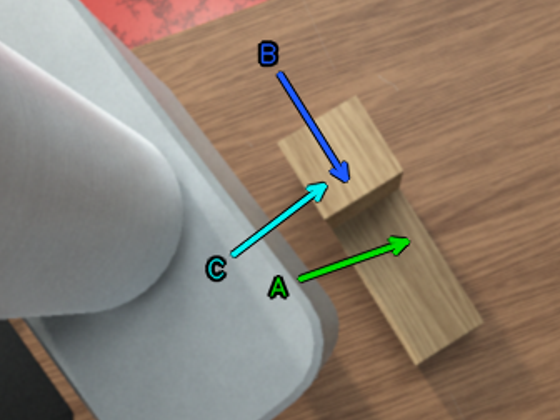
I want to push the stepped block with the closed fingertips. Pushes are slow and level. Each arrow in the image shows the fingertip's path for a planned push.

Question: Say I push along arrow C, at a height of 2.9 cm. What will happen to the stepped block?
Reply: It slides, and turns clockwise by about 15° (seen from above).
